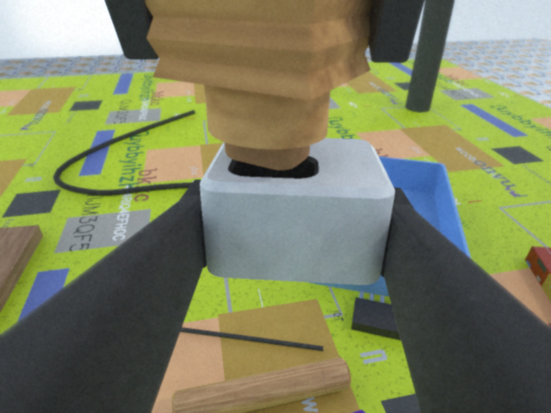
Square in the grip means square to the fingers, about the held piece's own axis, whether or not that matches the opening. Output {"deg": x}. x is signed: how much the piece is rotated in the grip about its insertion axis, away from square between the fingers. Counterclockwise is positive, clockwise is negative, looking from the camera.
{"deg": -27}
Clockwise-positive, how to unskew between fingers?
-27°
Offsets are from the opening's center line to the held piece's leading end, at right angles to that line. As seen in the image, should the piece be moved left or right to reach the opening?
Right
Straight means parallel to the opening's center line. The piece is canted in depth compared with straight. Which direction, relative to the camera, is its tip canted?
Away from the camera
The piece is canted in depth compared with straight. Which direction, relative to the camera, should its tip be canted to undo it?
Toward the camera
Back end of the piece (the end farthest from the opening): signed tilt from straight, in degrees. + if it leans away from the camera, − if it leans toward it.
-2°
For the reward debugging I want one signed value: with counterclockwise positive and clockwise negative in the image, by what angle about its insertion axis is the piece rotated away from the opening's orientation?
-27°
